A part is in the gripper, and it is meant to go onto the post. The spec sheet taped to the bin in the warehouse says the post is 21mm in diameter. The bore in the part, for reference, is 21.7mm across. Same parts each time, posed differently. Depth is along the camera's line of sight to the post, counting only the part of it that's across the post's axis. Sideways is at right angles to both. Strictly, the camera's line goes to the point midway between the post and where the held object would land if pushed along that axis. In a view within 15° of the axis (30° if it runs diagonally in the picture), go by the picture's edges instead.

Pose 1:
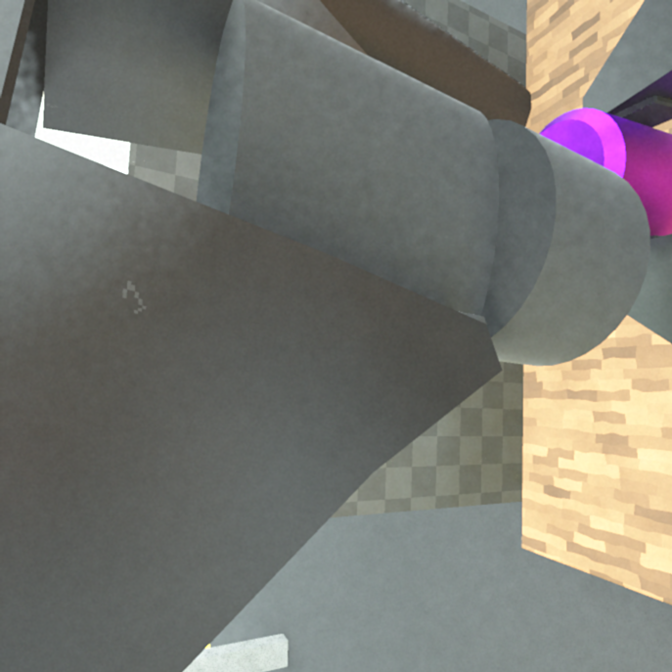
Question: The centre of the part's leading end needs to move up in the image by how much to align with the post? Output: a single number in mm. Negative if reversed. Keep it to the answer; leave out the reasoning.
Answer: 14
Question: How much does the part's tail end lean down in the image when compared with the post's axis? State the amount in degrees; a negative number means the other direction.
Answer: -8
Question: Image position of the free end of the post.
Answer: (556, 175)
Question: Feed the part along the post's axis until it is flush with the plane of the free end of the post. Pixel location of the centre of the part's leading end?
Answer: (574, 269)
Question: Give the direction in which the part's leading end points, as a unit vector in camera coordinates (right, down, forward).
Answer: [0.85, 0.10, 0.51]

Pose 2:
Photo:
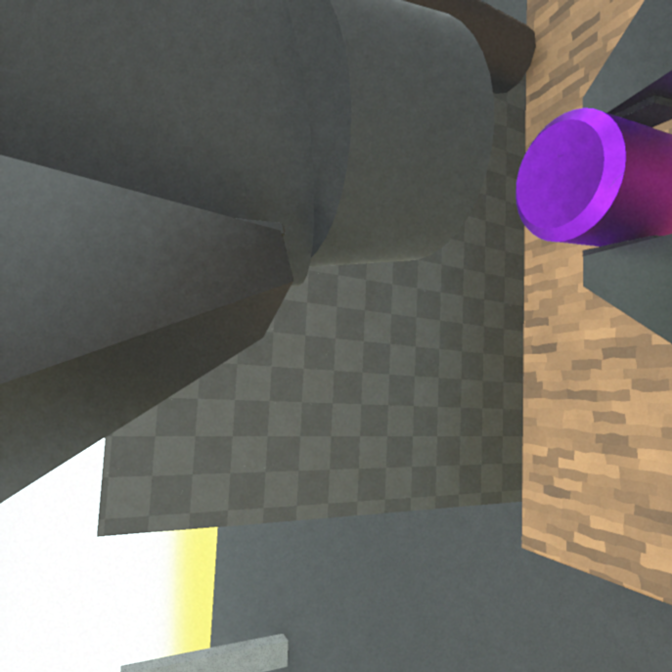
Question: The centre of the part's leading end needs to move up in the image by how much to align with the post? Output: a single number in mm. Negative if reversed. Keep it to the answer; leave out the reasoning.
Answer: 0
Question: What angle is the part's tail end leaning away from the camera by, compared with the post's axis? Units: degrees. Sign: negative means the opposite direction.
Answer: -6
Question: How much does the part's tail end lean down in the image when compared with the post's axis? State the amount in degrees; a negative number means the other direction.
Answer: 5
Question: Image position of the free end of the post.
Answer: (556, 175)
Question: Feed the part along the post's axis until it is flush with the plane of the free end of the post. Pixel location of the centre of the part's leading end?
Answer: (555, 176)
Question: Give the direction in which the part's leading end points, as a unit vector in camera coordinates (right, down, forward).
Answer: [0.84, -0.15, 0.52]

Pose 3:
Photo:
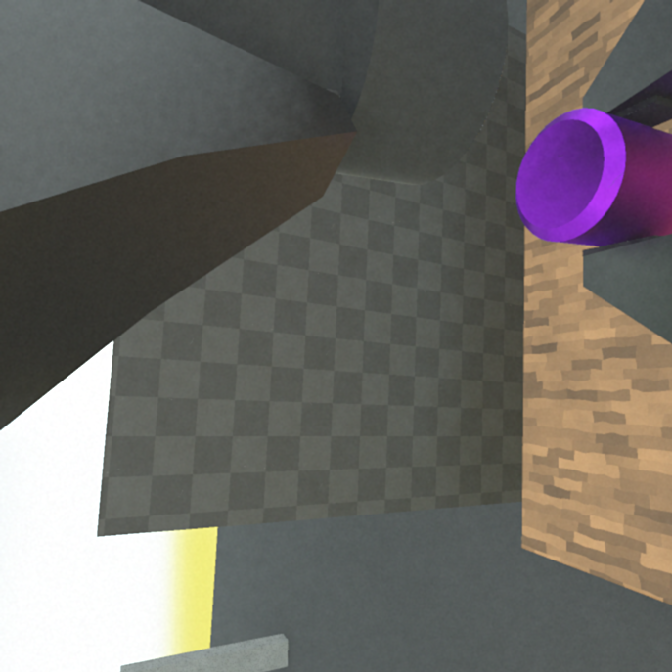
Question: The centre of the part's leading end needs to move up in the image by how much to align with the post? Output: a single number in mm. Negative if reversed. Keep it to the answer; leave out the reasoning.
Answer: -9
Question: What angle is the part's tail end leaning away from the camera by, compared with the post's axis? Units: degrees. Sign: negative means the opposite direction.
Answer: -1
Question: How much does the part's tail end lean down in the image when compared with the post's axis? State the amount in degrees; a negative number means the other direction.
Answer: 0
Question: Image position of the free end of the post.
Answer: (556, 175)
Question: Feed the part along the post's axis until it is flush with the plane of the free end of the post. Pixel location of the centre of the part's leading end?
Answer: (532, 108)
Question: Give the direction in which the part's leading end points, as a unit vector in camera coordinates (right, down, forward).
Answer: [0.87, -0.05, 0.48]

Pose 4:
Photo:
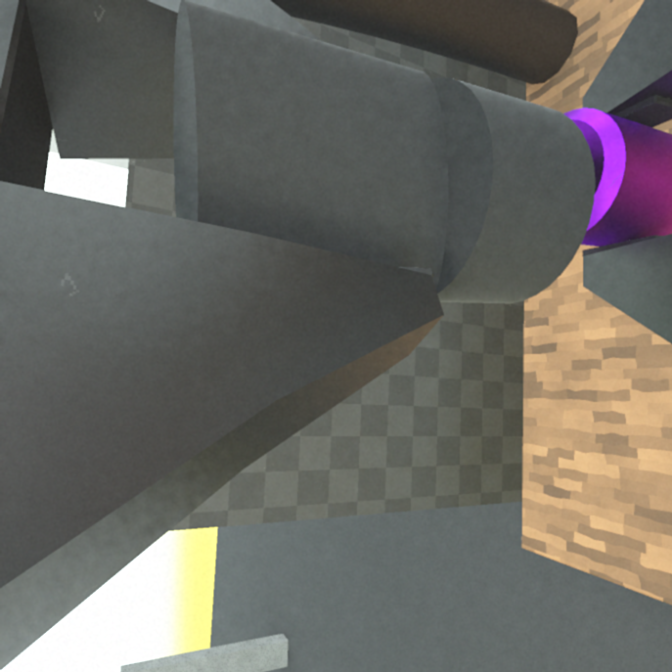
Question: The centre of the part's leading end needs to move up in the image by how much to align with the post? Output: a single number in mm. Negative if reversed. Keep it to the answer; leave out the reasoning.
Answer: 6
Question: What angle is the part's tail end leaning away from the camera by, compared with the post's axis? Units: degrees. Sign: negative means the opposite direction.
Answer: 0
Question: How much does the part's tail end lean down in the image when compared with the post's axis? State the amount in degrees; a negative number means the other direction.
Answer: 0
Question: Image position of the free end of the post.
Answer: (556, 175)
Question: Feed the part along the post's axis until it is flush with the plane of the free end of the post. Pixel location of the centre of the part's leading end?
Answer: (540, 214)
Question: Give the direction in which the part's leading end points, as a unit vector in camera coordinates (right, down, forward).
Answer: [0.88, -0.03, 0.48]

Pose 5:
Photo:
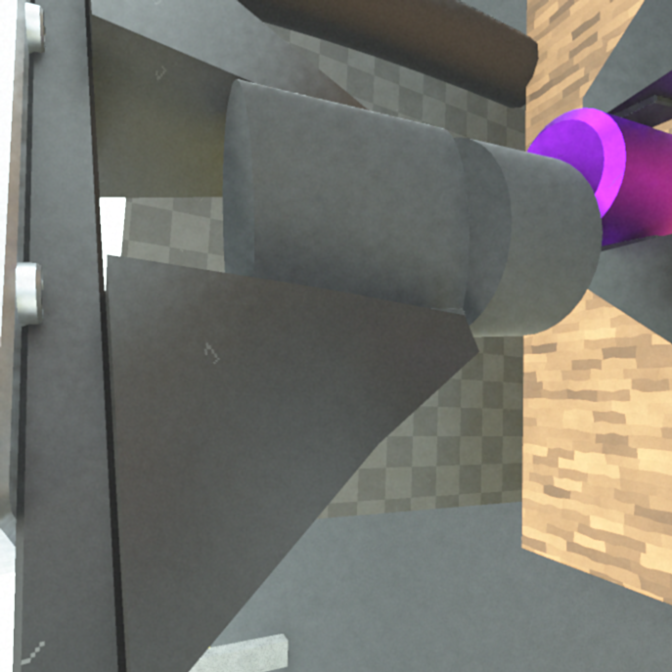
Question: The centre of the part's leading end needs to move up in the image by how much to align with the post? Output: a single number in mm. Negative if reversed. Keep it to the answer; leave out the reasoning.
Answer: 13
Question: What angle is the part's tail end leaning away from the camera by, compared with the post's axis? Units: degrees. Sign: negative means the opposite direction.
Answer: 0
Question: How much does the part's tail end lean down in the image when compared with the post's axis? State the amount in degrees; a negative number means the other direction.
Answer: 0
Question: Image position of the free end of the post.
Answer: (556, 175)
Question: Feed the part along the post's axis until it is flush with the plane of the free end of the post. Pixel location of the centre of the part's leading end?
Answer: (523, 249)
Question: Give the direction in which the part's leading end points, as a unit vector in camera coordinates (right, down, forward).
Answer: [0.88, -0.03, 0.48]

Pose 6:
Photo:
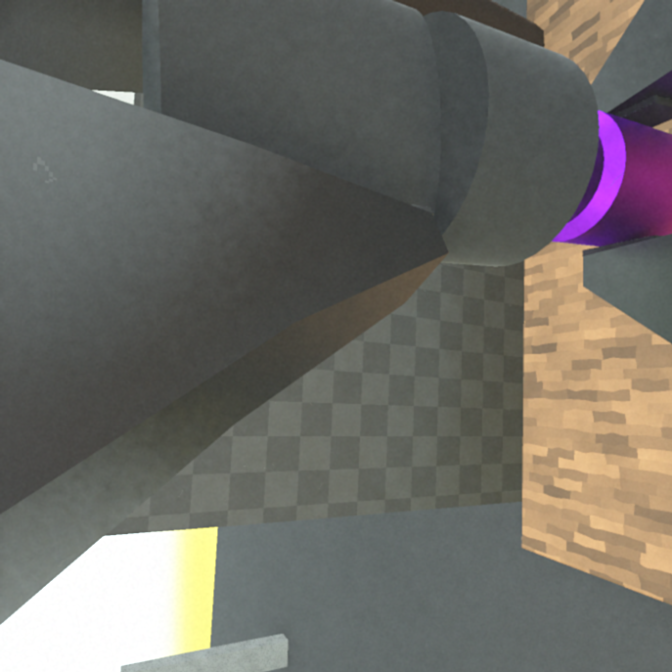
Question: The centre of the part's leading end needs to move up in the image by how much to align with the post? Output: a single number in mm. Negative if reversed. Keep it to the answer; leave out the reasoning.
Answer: 0
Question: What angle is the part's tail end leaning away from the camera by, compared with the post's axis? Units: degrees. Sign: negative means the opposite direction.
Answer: 0
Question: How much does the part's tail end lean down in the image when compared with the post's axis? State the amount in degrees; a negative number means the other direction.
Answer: 0
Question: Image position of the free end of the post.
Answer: (556, 175)
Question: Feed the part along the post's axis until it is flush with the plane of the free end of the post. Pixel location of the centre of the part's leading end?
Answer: (556, 175)
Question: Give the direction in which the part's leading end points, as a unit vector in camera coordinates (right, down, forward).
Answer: [0.88, -0.03, 0.48]

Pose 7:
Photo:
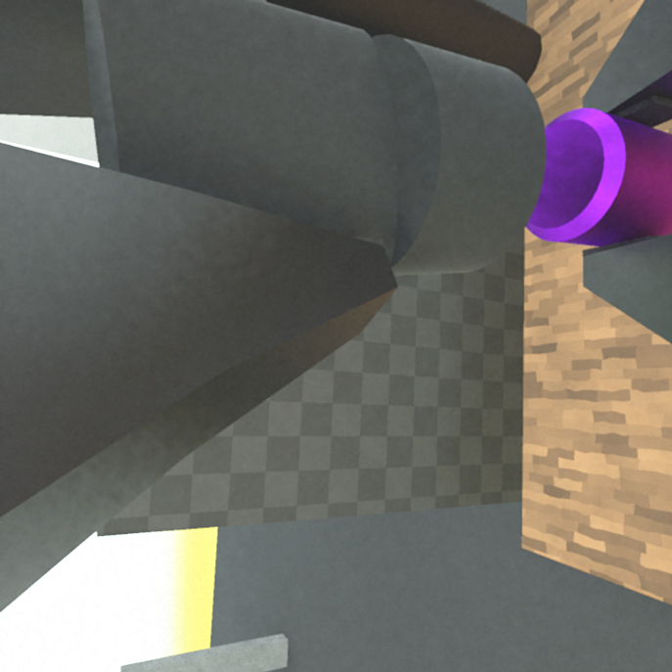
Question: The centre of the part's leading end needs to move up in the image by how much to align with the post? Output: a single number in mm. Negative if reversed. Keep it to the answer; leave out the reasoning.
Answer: 3
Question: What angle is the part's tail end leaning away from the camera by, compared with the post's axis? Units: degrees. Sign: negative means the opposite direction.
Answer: -5
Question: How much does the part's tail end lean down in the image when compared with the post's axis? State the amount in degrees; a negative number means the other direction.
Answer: 3
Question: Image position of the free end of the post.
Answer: (556, 175)
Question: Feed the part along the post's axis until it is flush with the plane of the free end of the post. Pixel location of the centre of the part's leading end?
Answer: (531, 187)
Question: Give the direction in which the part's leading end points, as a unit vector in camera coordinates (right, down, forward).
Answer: [0.84, -0.11, 0.53]

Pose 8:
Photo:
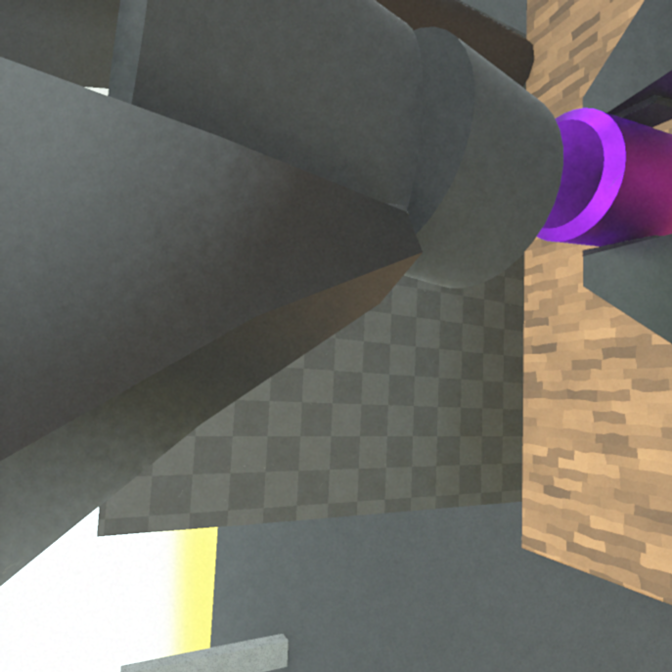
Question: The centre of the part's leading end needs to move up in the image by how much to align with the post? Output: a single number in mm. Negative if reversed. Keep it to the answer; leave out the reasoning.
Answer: 5
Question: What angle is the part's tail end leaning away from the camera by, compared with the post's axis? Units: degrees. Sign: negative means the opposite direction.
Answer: -5
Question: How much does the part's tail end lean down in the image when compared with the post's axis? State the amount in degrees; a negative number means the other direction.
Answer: -11
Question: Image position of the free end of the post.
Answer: (556, 175)
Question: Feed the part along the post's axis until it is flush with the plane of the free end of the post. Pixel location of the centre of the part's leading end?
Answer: (534, 203)
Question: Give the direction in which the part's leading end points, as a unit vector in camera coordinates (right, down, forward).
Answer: [0.79, 0.11, 0.61]
